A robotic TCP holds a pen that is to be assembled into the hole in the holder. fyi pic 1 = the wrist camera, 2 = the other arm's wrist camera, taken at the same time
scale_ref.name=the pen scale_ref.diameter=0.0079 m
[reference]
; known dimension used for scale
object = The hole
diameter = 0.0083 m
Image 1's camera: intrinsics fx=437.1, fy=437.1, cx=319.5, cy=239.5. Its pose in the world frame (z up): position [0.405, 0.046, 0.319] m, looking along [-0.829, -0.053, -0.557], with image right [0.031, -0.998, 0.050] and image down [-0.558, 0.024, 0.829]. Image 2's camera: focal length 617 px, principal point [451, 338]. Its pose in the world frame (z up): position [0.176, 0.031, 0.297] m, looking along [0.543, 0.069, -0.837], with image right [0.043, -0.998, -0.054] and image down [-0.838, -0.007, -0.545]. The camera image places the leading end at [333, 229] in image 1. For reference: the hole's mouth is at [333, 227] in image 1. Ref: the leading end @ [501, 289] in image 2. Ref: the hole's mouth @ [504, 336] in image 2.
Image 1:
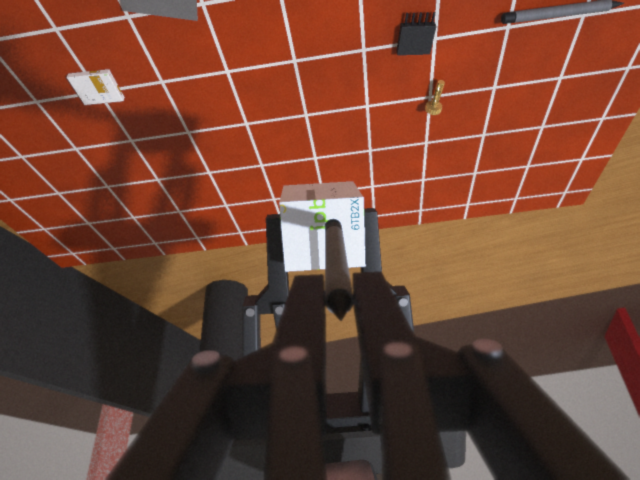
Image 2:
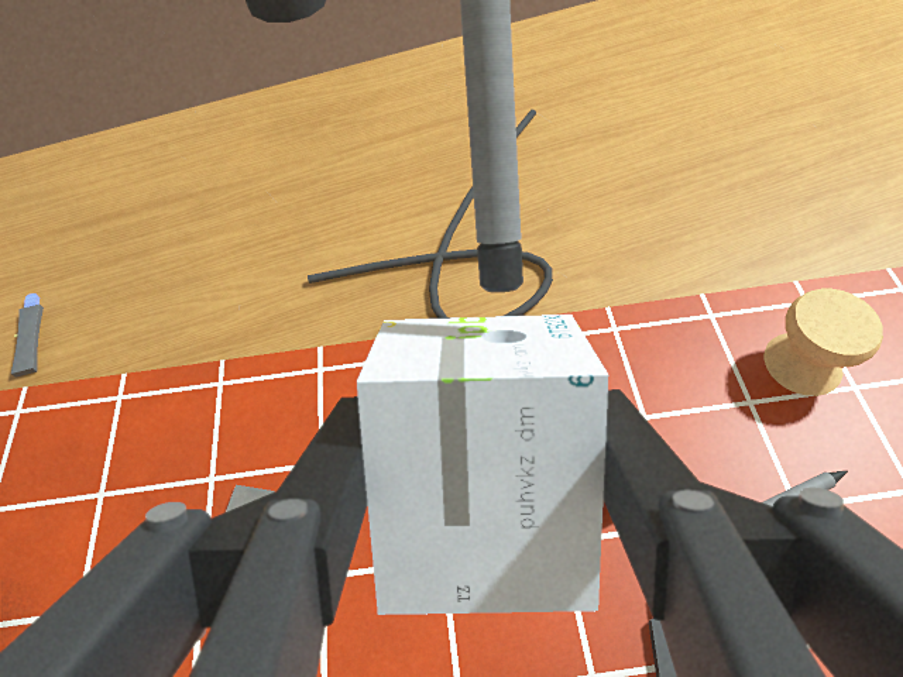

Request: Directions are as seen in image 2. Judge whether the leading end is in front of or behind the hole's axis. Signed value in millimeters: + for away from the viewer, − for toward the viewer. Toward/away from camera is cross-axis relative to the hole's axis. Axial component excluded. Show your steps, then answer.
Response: Image 2: leading end at [501, 289], hole at [504, 336]
Image 1: leading end at [333, 229], hole at [333, 227]
Let g be the gap along the axis, d the offset away from image 2's camera, and s the offset to the right in image 2
s ≈ -0.4 mm
In image 2 it looks 8.7 mm out along the axis: 0.95 g + 0.31 d = 8.7
In image 1 it looks 1.1 mm out along the axis: 0.27 g - 0.94 d + 0.23 s = 1.1
Solving: g = 8.8 mm, d = 1.2 mm
Final answer: 1.2

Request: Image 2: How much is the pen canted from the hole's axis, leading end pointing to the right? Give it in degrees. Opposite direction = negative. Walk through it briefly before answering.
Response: Leading end at [501, 289]
30 mm back along its center line: [491, 114]
If it were straight, that would be at [499, 114]
The difference has a component of 8.0 px to the left
At about 5.98 px/mm, that's 8.0 / 5.98 = 1.3 mm
Its back end leans asin(1.3 / 30) = 2° that way, so its leading end points to the right
Final answer: 2
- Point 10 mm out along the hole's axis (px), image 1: [334, 233]
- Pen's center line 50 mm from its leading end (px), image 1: [336, 267]
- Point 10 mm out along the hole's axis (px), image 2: [503, 283]
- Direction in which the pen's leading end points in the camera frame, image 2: [0.08, 0.96, 0.29]
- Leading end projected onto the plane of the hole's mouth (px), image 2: [502, 334]
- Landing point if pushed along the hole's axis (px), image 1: [332, 224]

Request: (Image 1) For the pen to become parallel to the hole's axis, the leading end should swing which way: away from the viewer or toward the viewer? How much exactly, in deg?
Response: Toward, 2°

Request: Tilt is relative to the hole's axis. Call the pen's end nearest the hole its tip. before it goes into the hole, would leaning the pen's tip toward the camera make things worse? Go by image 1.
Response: no
